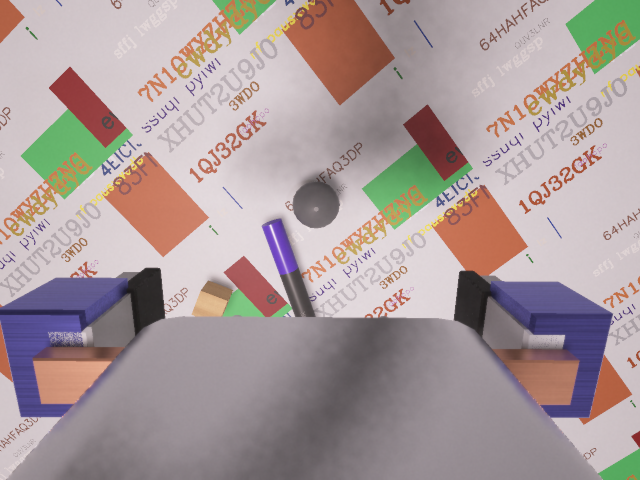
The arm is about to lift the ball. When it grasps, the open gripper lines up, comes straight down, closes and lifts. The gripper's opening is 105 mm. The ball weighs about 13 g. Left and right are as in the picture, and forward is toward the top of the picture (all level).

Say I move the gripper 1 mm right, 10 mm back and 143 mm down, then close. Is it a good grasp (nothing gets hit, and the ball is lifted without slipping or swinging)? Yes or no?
No

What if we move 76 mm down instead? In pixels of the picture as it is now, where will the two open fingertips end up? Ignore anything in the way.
(216, 243) and (405, 246)

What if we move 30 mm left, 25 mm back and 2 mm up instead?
(87, 367) and (372, 368)

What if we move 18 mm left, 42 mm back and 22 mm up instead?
(99, 446) and (415, 446)

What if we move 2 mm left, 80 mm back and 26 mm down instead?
(198, 434) and (417, 434)
